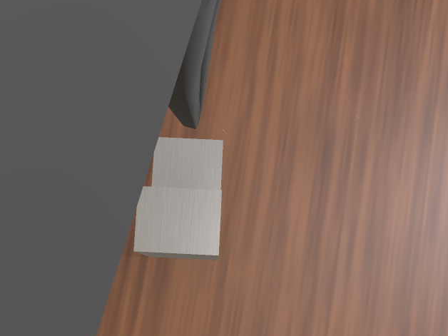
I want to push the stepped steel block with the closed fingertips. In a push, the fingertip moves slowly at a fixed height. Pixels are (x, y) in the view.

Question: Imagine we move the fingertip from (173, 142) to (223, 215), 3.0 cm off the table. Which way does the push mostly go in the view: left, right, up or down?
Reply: down

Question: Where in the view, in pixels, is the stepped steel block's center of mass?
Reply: (183, 215)

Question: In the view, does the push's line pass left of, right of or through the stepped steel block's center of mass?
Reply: Right of it

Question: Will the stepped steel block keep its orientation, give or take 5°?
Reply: No
